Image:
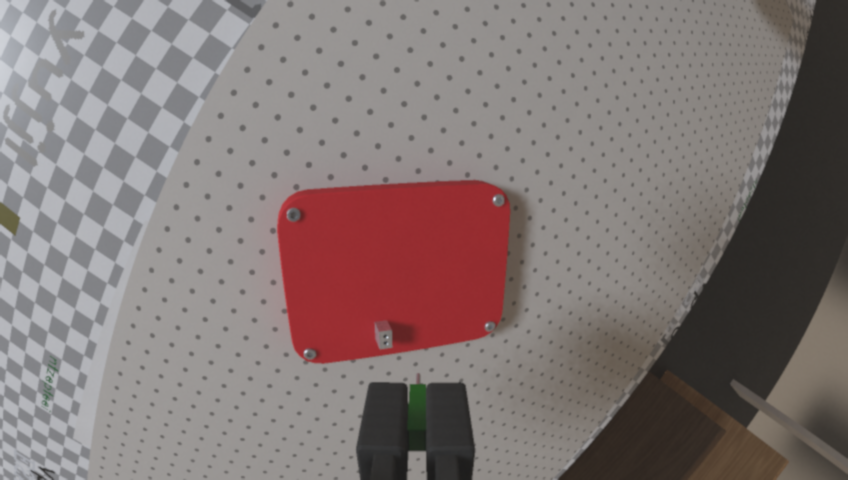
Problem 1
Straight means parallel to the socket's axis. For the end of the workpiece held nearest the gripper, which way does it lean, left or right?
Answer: left
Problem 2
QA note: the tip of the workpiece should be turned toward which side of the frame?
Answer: Left
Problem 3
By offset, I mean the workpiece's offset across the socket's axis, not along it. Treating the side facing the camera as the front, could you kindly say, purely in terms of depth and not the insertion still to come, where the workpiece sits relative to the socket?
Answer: In front of it
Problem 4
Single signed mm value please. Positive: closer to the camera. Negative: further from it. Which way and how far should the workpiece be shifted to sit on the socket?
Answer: -11.4
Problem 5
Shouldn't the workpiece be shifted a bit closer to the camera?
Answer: No
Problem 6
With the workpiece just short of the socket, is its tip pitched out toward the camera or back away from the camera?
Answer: Back away from the camera
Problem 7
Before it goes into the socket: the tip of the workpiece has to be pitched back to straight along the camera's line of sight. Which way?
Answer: Toward the lens
